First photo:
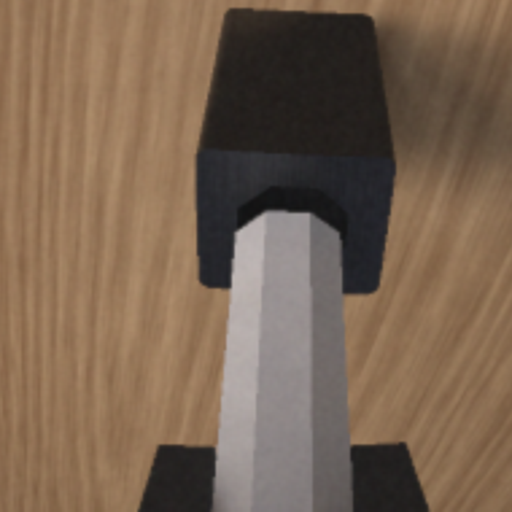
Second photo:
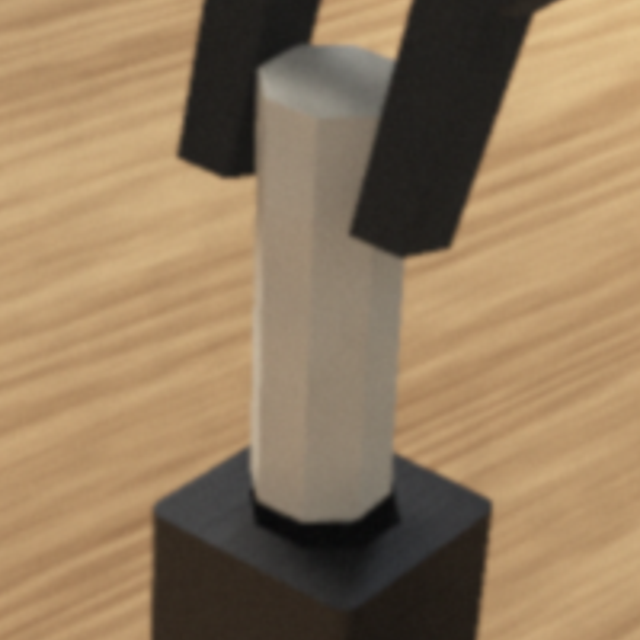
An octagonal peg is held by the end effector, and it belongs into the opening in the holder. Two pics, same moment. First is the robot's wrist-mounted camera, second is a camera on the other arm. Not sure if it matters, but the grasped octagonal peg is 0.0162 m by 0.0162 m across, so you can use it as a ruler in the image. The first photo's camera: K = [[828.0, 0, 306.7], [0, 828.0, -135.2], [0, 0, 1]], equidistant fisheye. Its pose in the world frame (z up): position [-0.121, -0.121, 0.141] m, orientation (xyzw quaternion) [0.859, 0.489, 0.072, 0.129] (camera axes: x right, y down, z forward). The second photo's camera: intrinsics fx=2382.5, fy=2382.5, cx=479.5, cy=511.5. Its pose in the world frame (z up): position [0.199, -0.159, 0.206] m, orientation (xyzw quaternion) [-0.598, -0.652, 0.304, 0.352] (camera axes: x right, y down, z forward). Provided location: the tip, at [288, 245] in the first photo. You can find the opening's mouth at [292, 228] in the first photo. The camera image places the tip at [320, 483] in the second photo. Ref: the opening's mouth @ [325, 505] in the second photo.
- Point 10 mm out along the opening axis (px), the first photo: [291, 271]
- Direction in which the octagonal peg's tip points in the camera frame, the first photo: [0.00, -0.34, 0.94]
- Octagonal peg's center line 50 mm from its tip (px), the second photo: [334, 117]
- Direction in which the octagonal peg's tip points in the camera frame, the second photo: [-0.07, 0.79, 0.61]
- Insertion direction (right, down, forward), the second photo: [-0.10, 0.82, 0.57]
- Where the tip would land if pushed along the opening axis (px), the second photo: [318, 506]
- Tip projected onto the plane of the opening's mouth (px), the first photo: [288, 231]

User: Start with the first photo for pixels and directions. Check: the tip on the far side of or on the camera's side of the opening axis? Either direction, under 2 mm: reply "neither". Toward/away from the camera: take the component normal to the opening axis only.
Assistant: neither

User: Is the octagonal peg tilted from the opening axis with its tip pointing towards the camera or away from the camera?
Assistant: Towards

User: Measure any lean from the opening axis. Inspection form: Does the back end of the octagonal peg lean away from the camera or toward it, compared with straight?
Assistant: The back end leans 3° away from the camera.

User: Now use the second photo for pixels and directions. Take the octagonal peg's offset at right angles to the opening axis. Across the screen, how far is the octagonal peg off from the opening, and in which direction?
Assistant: 0.8 mm to the left

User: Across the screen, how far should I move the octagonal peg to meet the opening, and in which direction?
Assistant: 0.8 mm to the right
